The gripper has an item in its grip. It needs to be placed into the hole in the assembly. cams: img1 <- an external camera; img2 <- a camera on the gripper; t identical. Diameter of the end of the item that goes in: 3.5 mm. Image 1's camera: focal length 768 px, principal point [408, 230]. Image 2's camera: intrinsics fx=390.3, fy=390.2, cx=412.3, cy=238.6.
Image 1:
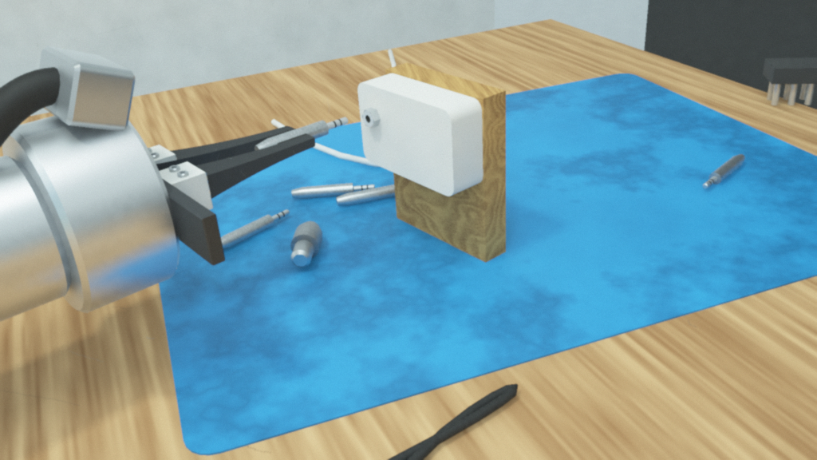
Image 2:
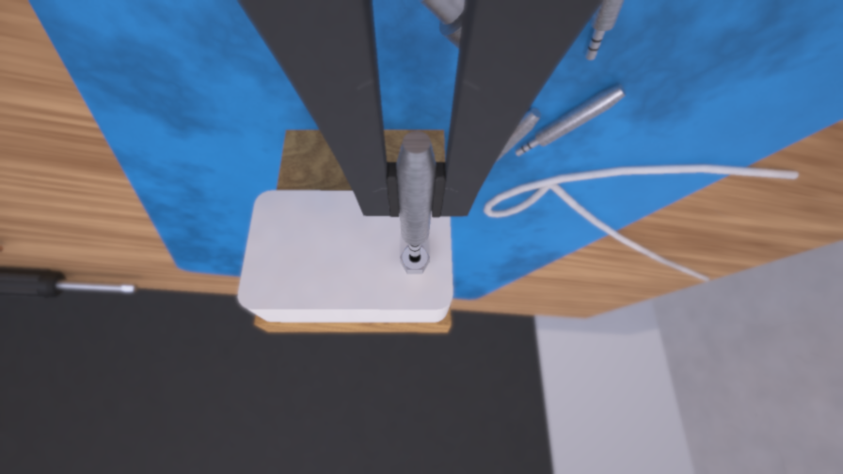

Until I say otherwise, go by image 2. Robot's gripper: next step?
Shift the item 3.4 mm further from the camera. Then guide it straight in.
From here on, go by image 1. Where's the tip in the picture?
[346, 120]
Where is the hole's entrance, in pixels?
[368, 118]
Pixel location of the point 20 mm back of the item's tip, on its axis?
[314, 131]
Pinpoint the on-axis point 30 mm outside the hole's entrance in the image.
[321, 135]
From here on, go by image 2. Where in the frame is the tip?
[414, 251]
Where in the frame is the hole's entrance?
[414, 257]
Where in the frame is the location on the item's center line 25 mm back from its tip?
[415, 213]
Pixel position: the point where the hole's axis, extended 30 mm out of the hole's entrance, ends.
[415, 217]
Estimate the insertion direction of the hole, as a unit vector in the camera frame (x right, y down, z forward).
[0.00, 0.40, 0.92]
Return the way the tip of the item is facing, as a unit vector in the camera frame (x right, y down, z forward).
[0.00, 0.40, 0.92]
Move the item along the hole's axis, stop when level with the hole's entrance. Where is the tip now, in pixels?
[414, 266]
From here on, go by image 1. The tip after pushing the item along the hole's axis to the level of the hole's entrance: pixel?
[367, 112]
